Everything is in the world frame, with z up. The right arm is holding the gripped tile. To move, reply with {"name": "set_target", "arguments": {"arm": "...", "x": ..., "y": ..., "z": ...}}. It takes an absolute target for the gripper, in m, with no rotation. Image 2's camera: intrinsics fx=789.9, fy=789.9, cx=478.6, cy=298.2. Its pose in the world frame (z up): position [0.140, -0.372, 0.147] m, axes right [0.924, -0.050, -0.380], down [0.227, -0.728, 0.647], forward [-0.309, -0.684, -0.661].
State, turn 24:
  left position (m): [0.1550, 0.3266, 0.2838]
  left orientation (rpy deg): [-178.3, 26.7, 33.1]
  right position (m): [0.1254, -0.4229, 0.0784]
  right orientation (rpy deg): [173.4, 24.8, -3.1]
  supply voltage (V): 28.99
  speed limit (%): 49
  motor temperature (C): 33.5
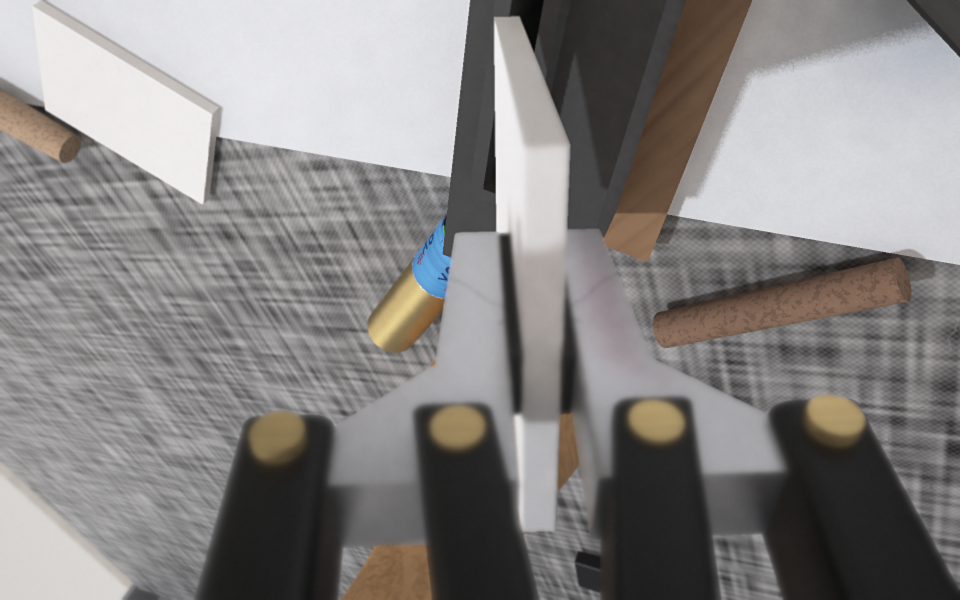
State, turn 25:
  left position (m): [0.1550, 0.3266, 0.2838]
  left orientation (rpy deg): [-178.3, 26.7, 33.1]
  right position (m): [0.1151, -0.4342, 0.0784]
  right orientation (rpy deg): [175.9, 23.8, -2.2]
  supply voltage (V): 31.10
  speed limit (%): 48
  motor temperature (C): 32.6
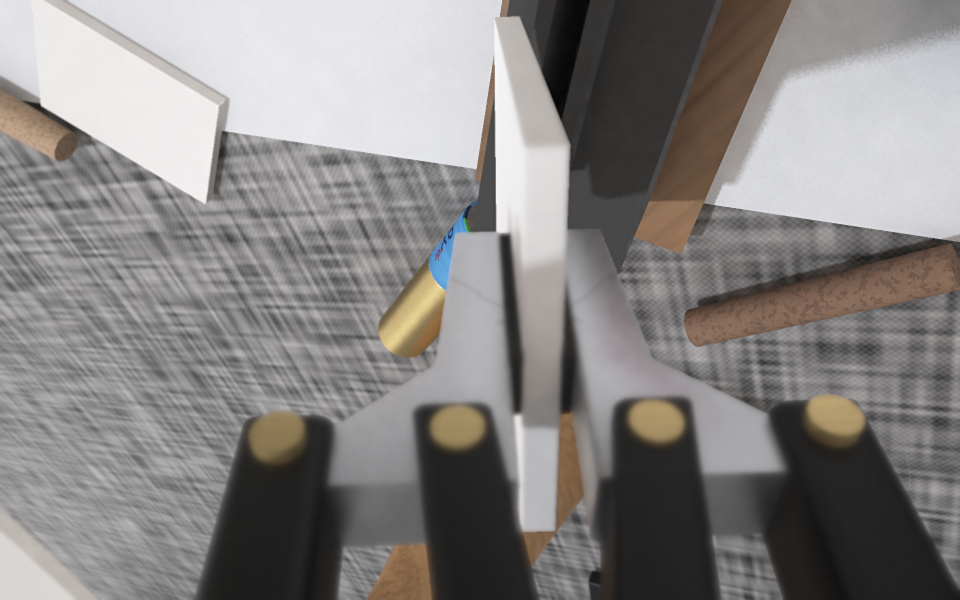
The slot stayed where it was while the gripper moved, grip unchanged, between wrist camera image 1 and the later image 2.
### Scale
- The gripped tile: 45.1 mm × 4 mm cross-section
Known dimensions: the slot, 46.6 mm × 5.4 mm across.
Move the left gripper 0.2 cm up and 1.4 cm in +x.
{"name": "set_target", "arguments": {"arm": "left", "x": 0.1690, "y": 0.3266, "z": 0.2858}}
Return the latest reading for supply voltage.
31.10 V
